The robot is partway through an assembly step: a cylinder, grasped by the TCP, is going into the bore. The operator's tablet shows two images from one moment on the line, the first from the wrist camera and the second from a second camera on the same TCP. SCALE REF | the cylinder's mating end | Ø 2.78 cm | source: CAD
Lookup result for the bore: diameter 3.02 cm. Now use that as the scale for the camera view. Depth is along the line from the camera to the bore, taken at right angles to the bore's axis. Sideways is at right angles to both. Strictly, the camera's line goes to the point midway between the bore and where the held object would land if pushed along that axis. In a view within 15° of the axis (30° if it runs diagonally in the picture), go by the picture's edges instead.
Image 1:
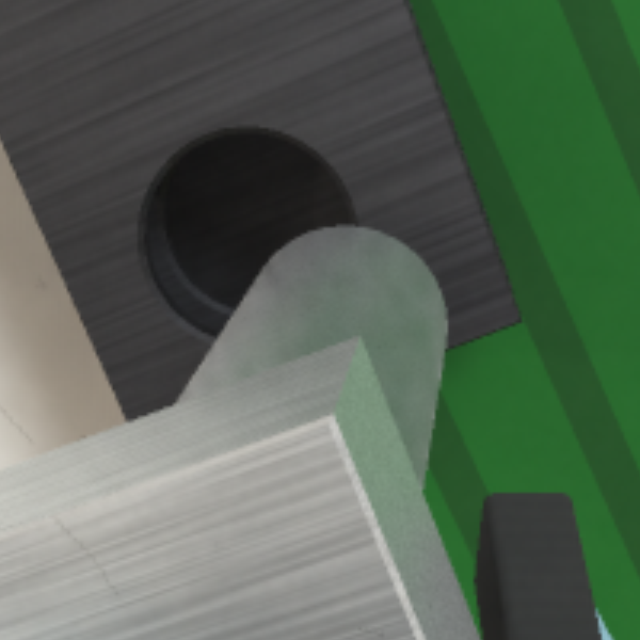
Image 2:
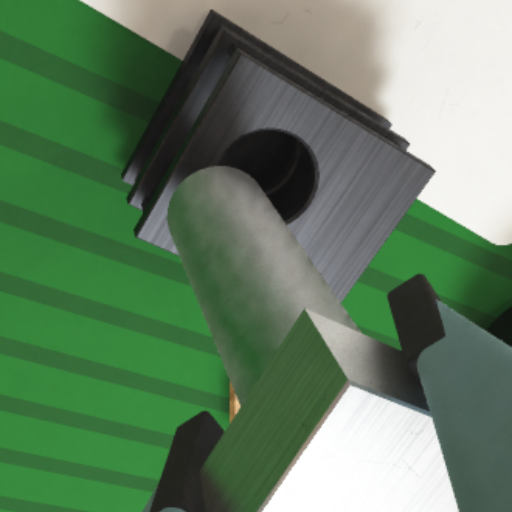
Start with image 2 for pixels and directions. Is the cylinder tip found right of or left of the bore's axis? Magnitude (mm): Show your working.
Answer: Tip at [217, 215], bore at [266, 181]
Gap along the axis ≈ 15.7 mm
Pushed straight in, it lands at [208, 190]
Its miss has a component of 56.6 px left
Scale that way ≈ 3.45 px/mm
Offset = 56.6 / 3.45 = 16.4 mm
Final answer: Left, 16.4 mm
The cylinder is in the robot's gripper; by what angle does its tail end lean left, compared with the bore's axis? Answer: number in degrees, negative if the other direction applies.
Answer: -3
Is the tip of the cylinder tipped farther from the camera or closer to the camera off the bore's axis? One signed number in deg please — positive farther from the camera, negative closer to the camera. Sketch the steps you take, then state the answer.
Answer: If it were straight, the cylinder would be seen about 28° from end-on
It's seen about 26° from end-on
Its tail end leans 28 - 26 = 2° closer to the camera, so its tip points farther from the camera
Final answer: +2
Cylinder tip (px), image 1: [345, 327]
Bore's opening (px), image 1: [247, 241]
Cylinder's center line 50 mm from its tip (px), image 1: [303, 439]
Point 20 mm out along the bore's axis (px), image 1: [234, 266]
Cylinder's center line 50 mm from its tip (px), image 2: [264, 301]
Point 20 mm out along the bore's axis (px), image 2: [282, 212]
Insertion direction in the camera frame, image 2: [-0.27, -0.59, 0.76]
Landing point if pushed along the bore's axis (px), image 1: [349, 304]
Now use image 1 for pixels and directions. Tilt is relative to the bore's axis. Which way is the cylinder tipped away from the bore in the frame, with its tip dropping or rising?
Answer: rising
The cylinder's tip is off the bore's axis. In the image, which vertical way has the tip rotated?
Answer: Up
